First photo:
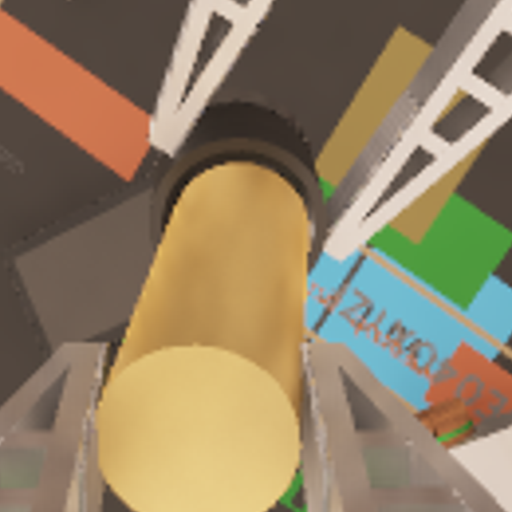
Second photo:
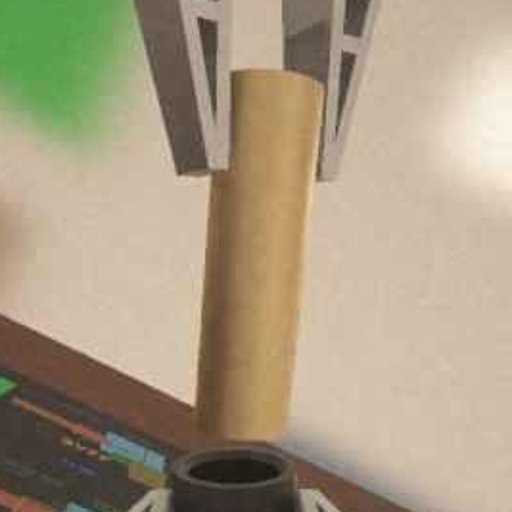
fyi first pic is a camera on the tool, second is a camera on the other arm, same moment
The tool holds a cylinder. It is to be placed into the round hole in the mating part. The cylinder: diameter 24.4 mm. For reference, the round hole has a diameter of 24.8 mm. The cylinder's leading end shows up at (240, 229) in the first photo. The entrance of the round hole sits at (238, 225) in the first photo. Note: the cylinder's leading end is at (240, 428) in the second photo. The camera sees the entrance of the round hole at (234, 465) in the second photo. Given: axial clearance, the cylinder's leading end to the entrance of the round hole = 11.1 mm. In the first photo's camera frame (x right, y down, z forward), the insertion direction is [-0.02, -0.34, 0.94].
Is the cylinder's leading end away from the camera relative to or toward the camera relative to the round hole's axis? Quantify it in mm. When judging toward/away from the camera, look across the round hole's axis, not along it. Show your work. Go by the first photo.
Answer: The first photo: tip at (240, 229), round hole at (238, 225)
The second photo: tip at (240, 428), round hole at (234, 465)
Let g be the gap along the axis, d the offset away from the first photo's camera, and s the offset to the right in the first photo
s ≈ 0.2 mm
In the first photo it looks 0.8 mm out along the axis: 0.32 g + 0.95 d = 0.8
In the second photo it looks 9.7 mm out along the axis: 0.95 g + 0.26 d - 0.2 s = 9.7
Solving: g = 11.0 mm, d = -2.9 mm
Answer: 2.9 mm toward
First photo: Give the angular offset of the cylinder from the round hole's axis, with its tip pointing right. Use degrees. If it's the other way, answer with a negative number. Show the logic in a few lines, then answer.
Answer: Tip at (240, 229)
50 mm back along its center line: (217, 340)
If it were straight, that would be at (249, 346)
The difference has a component of 31.8 px left
At about 7.15 px/mm, that's 31.8 / 7.15 = 4.4 mm
Its rear end leans asin(4.4 / 50) = 5° that way, so its tip points right
Answer: 5
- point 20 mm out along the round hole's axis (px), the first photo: (241, 262)
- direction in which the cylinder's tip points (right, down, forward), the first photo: [0.07, -0.33, 0.94]
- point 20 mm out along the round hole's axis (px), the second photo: (233, 392)
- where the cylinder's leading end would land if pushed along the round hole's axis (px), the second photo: (240, 468)
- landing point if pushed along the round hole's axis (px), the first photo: (238, 210)
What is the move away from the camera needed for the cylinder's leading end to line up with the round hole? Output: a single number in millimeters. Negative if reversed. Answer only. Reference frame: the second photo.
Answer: 2.4
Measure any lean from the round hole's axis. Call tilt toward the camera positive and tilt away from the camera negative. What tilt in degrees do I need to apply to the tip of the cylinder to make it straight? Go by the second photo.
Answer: -2°
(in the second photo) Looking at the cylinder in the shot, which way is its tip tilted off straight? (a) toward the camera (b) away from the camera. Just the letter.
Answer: a
